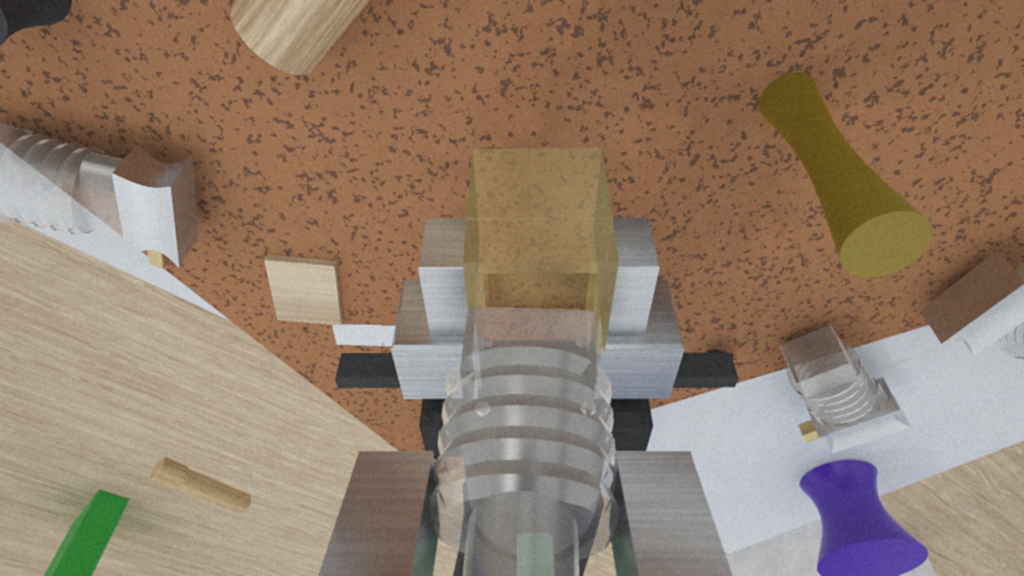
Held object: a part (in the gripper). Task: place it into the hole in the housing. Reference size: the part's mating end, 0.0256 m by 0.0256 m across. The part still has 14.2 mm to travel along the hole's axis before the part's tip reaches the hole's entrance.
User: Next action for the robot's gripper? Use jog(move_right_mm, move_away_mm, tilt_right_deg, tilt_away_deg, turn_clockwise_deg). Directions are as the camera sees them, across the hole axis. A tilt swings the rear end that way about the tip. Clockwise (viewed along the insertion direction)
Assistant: jog(2.2, 6.4, 2, 0, 0)

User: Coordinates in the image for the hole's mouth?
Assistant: [539, 311]

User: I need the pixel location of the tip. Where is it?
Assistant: [530, 343]

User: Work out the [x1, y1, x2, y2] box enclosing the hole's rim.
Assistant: [482, 274, 598, 344]

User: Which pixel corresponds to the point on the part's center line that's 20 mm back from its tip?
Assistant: [527, 425]

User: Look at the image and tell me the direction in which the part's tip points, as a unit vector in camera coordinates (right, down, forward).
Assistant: [0.05, -0.74, 0.67]

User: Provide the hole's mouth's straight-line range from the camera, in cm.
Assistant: 15.0 cm

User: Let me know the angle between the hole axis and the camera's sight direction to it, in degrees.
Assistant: 50.5

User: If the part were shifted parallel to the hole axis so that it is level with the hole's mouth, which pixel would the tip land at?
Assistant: [529, 294]

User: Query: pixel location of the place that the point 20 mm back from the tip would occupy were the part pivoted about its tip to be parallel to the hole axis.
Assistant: [531, 425]
